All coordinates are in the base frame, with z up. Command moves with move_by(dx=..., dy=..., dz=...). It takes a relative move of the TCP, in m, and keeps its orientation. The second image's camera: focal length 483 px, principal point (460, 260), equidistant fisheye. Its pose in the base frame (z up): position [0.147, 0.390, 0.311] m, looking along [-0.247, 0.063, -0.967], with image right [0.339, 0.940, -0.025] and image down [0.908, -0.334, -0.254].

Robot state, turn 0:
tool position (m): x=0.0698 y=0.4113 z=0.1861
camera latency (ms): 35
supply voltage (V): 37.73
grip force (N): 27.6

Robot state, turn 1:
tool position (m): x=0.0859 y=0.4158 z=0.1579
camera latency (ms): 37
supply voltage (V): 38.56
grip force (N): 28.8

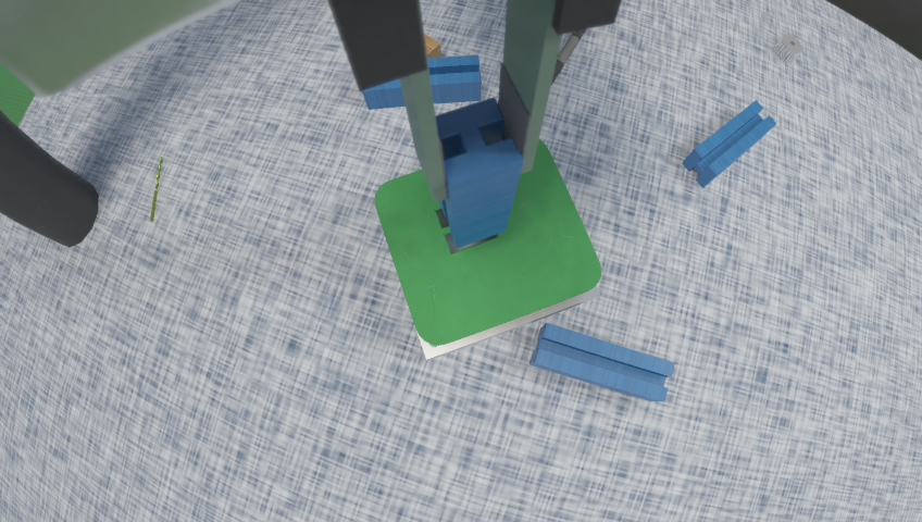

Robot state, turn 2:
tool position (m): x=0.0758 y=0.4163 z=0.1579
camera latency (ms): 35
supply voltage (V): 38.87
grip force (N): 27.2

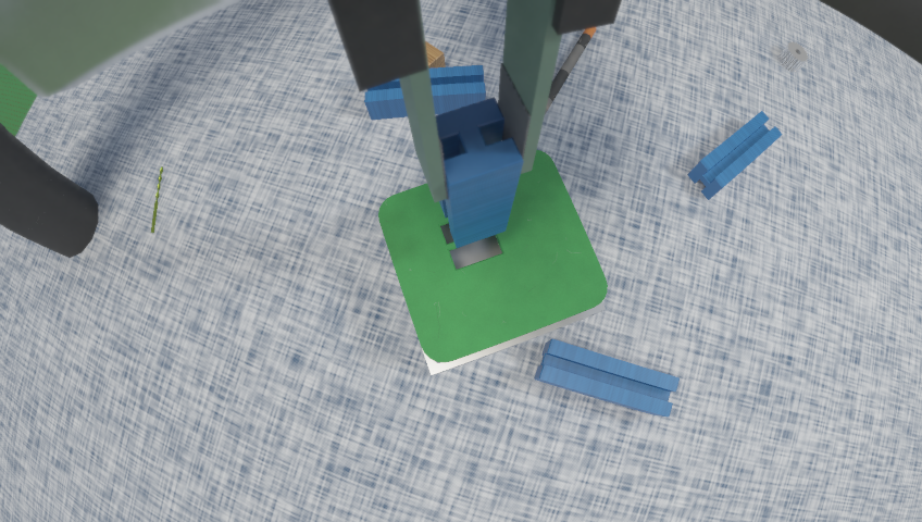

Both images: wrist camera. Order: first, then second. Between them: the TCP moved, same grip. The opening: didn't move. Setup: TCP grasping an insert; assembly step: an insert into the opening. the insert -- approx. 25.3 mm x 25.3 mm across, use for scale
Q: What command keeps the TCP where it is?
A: move_by(dx=0.0000, dy=0.0000, dz=0.0000)
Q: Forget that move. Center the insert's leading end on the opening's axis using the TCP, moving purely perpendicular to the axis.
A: move_by(dx=-0.0024, dy=0.0000, dz=0.0000)
